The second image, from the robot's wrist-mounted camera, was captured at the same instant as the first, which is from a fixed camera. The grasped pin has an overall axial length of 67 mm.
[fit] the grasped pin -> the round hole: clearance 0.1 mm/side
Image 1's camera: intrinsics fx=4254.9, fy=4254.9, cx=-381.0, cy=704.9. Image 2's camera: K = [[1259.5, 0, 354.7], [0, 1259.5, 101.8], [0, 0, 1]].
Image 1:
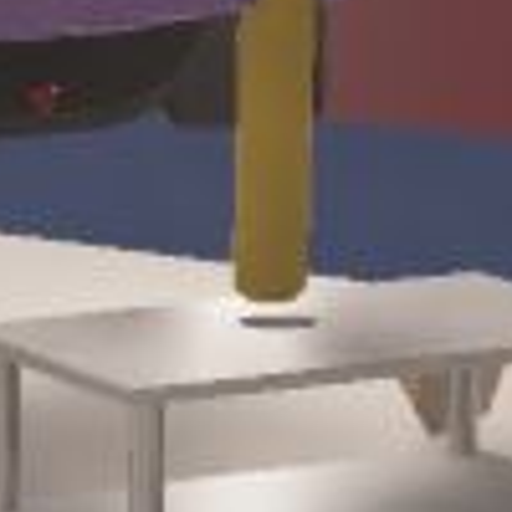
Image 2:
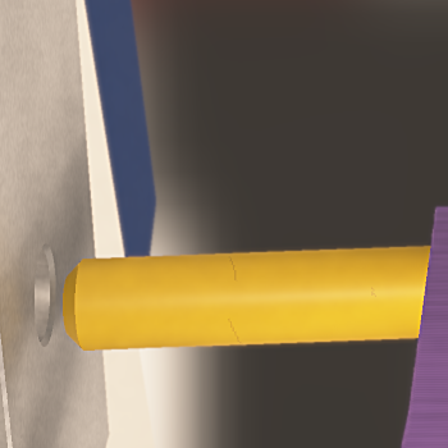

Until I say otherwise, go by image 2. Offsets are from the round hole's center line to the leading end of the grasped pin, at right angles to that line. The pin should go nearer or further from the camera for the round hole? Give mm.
Further, 1.3 mm.
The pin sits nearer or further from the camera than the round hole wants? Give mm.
Nearer, 1.3 mm.
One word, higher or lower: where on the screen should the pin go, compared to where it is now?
higher
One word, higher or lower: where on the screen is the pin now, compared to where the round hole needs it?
lower
